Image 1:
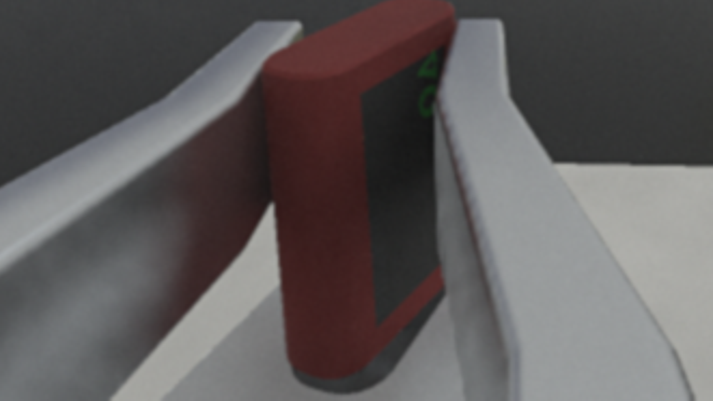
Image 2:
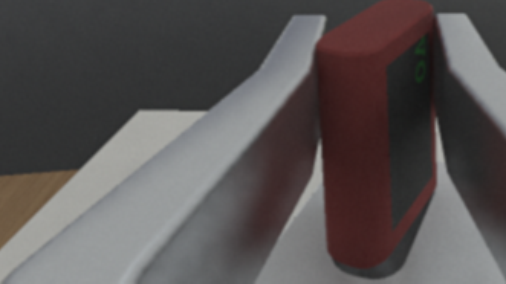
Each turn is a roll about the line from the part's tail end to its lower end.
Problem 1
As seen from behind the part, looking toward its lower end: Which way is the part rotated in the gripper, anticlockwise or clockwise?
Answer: clockwise
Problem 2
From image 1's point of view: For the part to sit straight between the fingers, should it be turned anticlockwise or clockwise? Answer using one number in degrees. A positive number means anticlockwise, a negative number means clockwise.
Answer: 30
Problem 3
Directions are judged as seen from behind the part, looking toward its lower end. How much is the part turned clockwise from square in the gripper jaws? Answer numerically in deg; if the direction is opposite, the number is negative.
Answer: 30
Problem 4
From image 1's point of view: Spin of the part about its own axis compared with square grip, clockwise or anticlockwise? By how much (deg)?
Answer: clockwise, 30 degrees
